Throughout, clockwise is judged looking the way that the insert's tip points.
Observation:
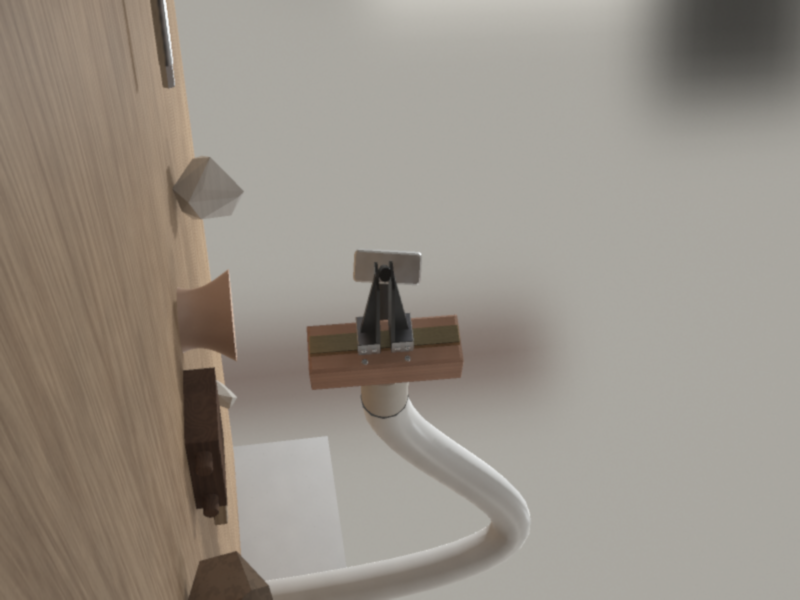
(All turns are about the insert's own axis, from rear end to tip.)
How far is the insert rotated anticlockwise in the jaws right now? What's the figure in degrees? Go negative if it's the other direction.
17
